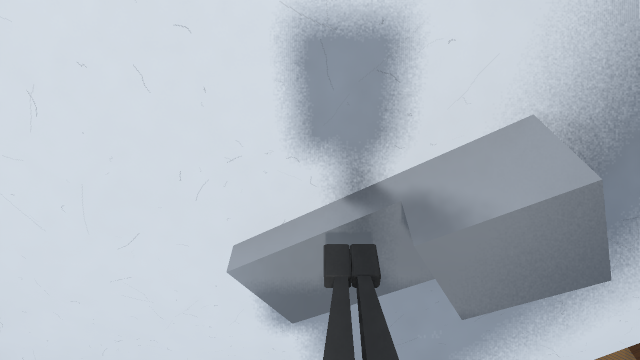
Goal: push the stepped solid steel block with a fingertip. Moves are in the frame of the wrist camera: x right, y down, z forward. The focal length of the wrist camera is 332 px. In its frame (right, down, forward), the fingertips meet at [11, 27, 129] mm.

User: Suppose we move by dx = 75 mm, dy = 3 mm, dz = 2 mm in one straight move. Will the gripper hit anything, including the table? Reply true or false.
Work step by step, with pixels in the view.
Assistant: Path of the gripper's tip: [349, 249] to [537, 256]
Height above the table: 27 mm to 27 mm
After 18 mm, a finger hits the stepped solid steel block at [429, 269].
Answer: true

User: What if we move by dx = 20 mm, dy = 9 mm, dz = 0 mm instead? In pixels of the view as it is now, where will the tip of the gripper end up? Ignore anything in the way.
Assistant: [400, 273]

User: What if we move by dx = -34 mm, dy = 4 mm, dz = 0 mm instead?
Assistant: [262, 260]
